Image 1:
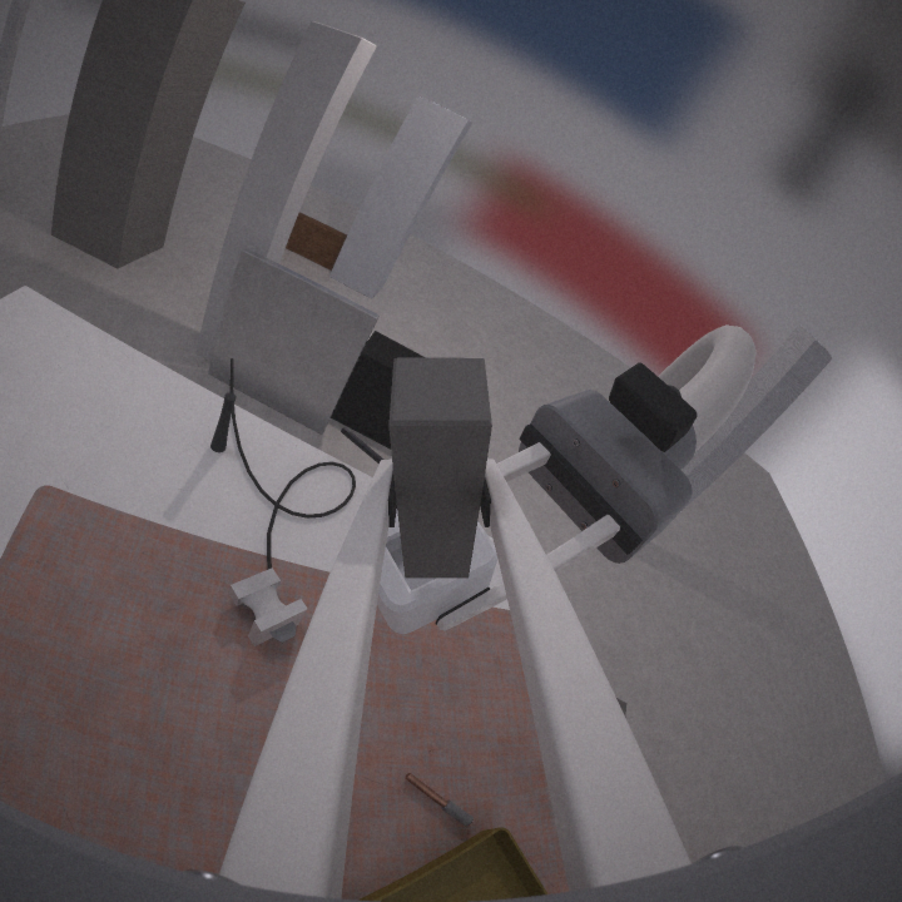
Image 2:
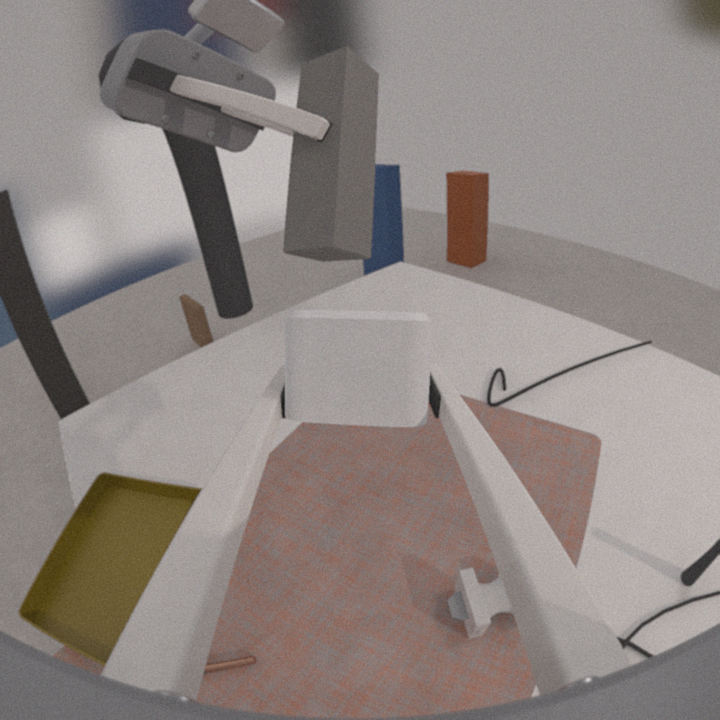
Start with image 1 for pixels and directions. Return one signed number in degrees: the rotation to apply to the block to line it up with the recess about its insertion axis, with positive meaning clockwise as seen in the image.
-28.6
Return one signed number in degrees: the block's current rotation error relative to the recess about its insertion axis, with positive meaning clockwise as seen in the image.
28.6
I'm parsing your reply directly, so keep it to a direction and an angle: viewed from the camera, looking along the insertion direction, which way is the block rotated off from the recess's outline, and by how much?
clockwise 28.6°
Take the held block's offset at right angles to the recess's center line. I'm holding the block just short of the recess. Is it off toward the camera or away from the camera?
It's off toward the camera.
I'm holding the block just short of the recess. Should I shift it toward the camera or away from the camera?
I should shift it away from the camera.
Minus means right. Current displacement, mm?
-5 mm
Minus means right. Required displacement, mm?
5 mm
